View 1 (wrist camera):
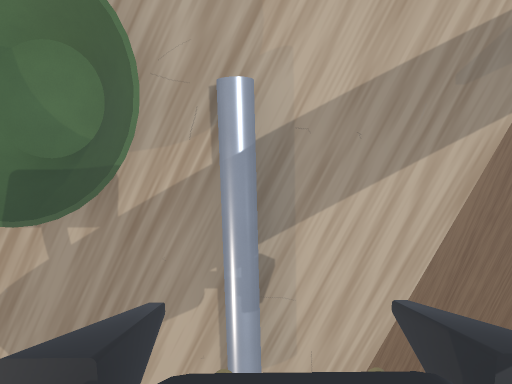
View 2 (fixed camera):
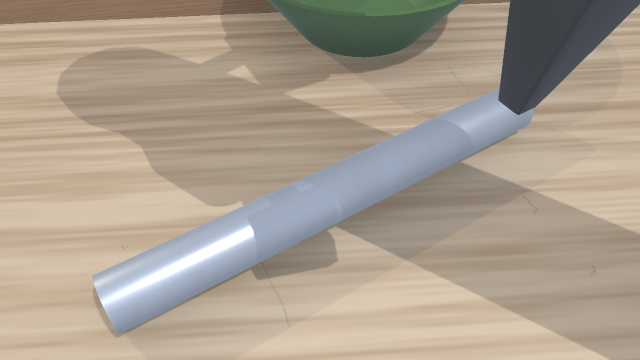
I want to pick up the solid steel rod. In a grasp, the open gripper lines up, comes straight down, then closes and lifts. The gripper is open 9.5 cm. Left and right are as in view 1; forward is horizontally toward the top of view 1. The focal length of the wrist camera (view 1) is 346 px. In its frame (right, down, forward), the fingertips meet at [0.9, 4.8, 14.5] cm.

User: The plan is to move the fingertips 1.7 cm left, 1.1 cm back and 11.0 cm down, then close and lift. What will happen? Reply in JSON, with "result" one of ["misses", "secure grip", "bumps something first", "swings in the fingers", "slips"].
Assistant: {"result": "secure grip"}

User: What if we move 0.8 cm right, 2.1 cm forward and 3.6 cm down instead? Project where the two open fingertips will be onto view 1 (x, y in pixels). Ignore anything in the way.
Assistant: [197, 236] and [382, 234]
